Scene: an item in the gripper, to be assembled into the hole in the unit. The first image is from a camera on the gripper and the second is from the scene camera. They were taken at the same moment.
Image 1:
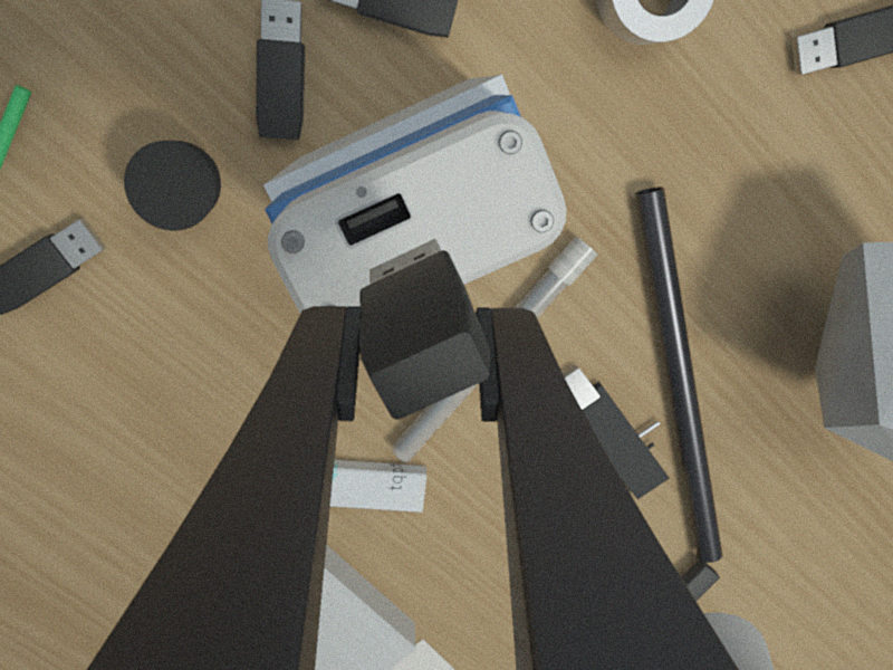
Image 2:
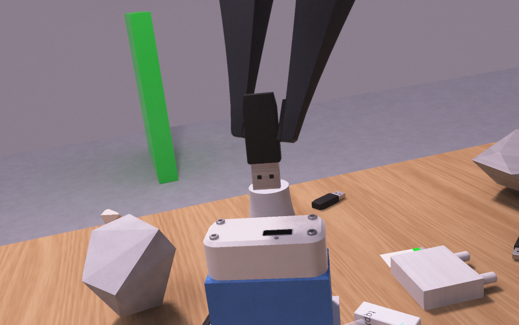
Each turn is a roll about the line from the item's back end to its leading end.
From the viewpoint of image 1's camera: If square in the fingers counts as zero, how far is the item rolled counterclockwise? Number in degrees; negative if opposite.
26
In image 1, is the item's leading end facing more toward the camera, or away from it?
Away
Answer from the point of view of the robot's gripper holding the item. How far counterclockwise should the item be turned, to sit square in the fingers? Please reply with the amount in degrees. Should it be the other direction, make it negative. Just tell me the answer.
-26
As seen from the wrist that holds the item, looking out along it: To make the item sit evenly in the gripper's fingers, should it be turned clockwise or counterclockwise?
Clockwise
